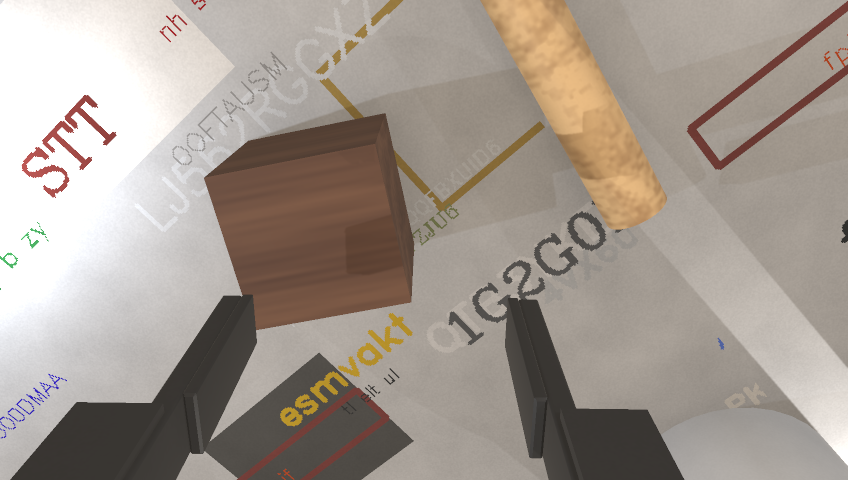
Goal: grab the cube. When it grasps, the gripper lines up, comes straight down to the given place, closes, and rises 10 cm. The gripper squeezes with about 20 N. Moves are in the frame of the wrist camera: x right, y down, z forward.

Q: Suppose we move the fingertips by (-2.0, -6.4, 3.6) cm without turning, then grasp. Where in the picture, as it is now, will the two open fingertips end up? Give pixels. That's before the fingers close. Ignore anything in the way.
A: (220, 85) and (424, 87)

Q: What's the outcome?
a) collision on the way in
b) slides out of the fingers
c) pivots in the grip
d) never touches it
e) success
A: d
